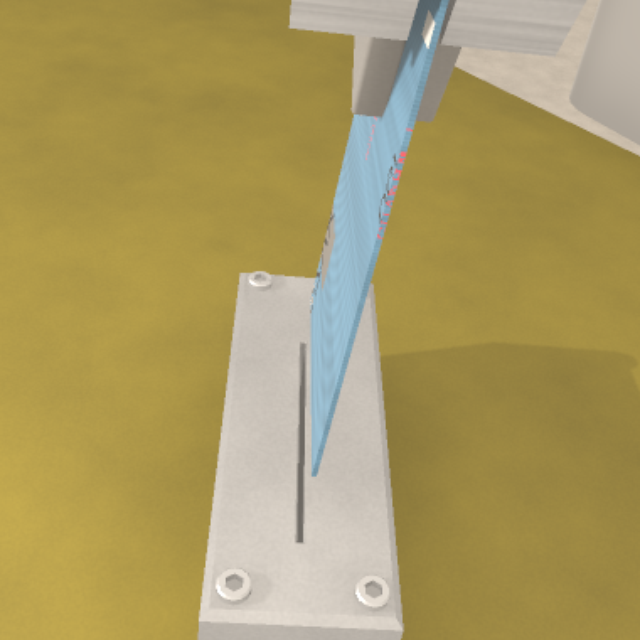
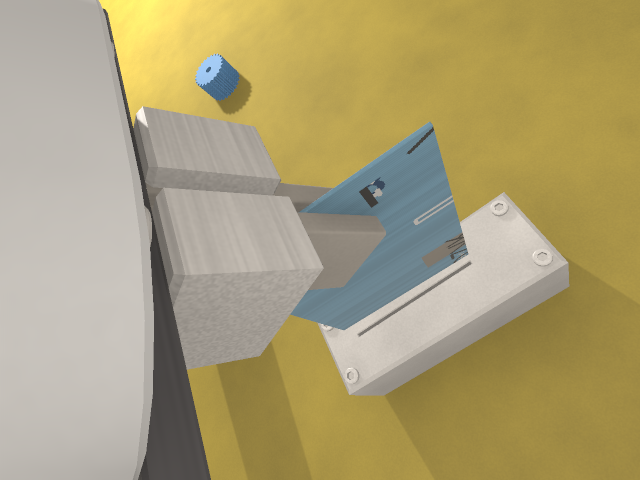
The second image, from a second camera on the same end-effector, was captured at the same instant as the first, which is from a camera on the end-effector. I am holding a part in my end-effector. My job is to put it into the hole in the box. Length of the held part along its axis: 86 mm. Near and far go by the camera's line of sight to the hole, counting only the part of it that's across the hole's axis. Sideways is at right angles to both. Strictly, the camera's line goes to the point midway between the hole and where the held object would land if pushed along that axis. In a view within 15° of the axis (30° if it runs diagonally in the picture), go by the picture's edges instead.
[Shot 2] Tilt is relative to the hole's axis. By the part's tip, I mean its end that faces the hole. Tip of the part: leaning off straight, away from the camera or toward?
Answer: Away
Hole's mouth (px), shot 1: (302, 429)
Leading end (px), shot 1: (312, 377)
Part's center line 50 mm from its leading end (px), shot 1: (368, 156)
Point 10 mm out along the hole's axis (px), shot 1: (306, 397)
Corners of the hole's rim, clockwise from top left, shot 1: (301, 344), (306, 345), (303, 536), (297, 536)
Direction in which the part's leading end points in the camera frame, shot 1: [-0.20, 0.83, 0.52]
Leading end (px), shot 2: (403, 292)
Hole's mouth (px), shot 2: (412, 300)
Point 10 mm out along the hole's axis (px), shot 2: (403, 295)
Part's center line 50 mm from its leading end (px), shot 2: (363, 258)
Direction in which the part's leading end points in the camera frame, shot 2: [0.39, 0.30, 0.87]
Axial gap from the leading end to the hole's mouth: 14.4 mm
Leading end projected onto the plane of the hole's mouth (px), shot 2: (415, 300)
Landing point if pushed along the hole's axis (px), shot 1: (306, 424)
